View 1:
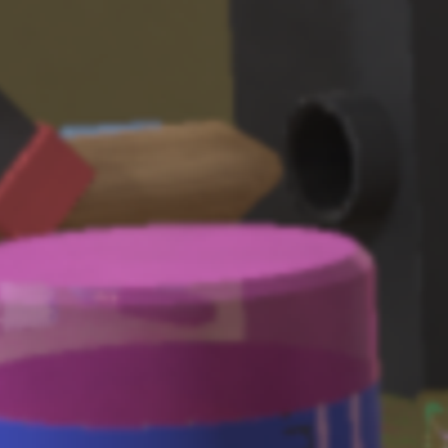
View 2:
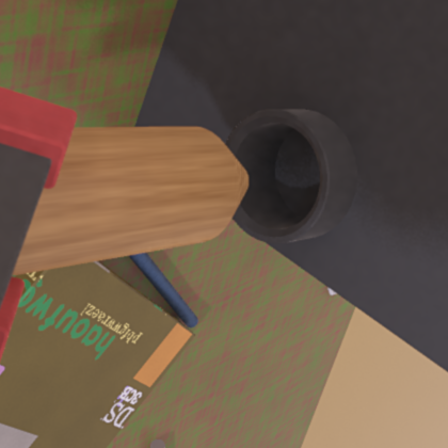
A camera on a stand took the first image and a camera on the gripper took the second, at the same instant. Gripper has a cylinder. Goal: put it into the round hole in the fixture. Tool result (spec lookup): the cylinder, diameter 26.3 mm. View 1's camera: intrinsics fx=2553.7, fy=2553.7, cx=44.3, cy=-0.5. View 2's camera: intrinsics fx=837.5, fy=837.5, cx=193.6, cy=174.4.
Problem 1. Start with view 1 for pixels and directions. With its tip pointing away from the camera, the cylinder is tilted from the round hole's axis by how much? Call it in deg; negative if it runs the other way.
0
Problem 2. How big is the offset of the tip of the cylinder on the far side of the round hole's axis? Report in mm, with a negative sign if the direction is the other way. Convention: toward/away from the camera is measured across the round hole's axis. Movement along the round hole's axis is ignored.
-0.2
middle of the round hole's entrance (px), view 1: (318, 161)
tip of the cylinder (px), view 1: (272, 167)
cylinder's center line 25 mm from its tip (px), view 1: (188, 177)
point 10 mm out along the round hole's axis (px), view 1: (285, 165)
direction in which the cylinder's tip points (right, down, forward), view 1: [0.87, -0.06, 0.49]
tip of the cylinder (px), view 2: (235, 180)
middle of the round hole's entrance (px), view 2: (270, 176)
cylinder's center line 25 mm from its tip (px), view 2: (164, 187)
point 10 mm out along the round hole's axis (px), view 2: (246, 178)
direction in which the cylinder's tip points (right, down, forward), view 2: [0.65, -0.05, 0.76]
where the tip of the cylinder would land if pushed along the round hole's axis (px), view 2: (269, 177)
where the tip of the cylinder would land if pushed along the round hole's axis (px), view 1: (318, 162)
